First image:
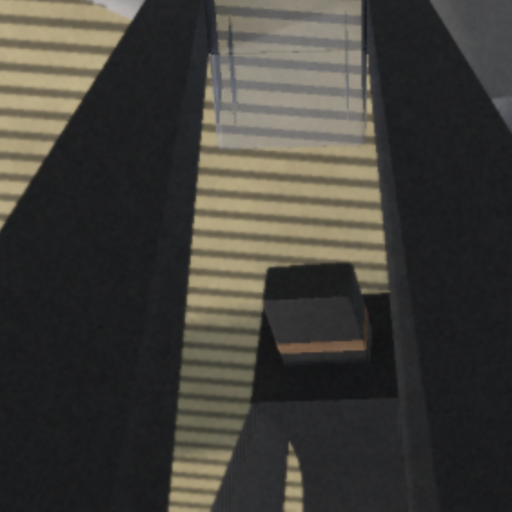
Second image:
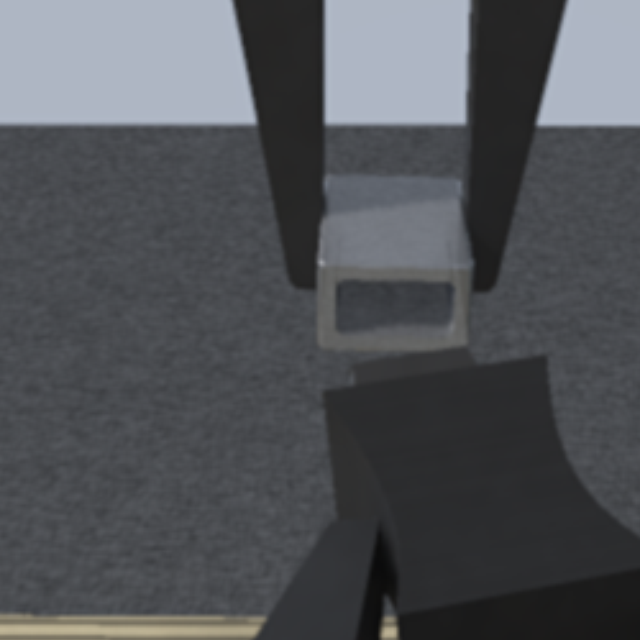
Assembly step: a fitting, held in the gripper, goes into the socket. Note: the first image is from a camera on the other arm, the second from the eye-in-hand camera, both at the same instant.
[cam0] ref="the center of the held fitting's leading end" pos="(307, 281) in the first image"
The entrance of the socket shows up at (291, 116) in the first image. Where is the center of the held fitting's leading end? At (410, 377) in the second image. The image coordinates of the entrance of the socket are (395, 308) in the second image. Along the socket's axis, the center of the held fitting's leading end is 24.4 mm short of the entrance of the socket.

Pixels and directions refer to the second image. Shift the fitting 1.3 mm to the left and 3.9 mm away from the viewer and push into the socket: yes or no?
No. Tilt the fitting's tail end 10° to the left, pivoting on its tip. Roll it 6° clockwise, as seen from its tail end. Then make that move, and guide it straight in.
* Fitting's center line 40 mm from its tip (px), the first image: (364, 456)
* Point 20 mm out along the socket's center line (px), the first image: (297, 232)
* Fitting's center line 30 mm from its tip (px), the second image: (488, 554)
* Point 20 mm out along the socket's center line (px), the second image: (397, 392)
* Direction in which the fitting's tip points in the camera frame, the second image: [-0.25, -0.46, 0.85]
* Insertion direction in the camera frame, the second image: [-0.07, -0.45, 0.89]
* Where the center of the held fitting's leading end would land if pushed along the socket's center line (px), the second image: (406, 275)
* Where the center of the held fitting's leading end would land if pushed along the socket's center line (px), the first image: (301, 140)

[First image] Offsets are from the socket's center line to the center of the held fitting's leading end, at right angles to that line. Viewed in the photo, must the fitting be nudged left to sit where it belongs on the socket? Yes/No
Yes

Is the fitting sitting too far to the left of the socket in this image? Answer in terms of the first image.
No
